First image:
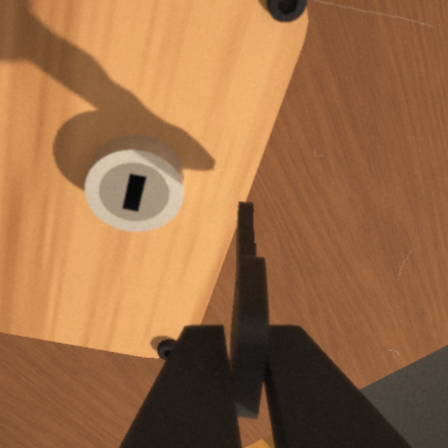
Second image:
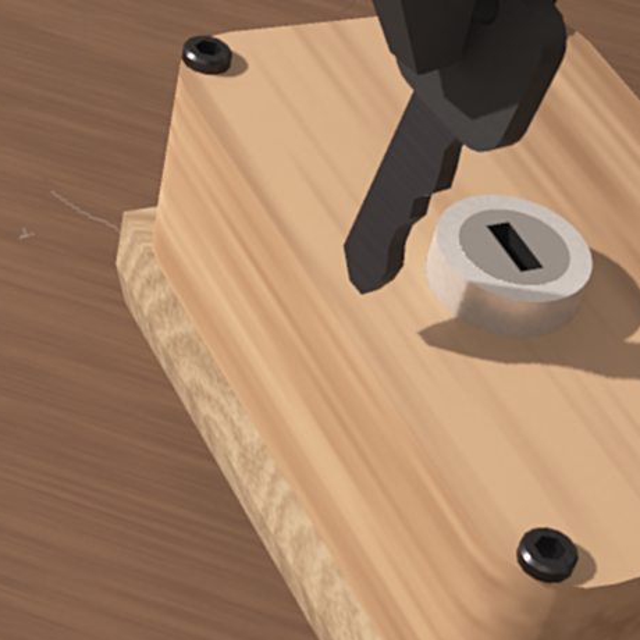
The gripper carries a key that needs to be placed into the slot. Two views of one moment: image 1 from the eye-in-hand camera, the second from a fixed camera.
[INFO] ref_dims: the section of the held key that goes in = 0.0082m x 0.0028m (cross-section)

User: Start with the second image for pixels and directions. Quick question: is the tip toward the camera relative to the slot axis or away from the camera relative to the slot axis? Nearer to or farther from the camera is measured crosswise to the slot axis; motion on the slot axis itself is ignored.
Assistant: toward
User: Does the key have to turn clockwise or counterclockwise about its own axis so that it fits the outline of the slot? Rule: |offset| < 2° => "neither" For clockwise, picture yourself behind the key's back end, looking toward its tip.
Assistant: clockwise
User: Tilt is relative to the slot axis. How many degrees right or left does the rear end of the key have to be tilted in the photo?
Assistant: 8° left.
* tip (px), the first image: (244, 207)
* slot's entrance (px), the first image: (134, 192)
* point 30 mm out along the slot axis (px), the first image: (119, 303)
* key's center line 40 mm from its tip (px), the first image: (247, 354)
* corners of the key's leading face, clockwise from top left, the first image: (238, 201), (252, 202), (251, 212), (237, 211)
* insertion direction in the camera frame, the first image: [0.05, -0.53, 0.84]
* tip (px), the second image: (364, 285)
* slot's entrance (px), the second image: (514, 246)
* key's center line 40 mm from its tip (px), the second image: (492, 13)
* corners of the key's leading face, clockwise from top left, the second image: (349, 280), (366, 275), (379, 289), (361, 295)
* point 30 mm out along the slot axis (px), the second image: (581, 46)
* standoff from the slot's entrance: 0 mm
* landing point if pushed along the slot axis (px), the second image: (363, 287)
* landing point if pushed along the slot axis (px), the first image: (244, 205)
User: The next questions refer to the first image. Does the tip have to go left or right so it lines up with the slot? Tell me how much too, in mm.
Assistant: left, 22 mm
